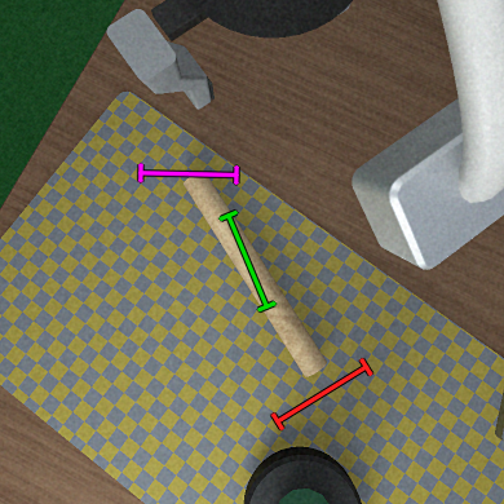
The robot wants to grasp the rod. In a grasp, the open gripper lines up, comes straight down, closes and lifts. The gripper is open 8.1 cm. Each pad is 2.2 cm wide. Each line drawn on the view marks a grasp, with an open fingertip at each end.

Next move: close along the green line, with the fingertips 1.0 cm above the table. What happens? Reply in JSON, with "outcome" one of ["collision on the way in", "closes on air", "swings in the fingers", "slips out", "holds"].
{"outcome": "collision on the way in"}
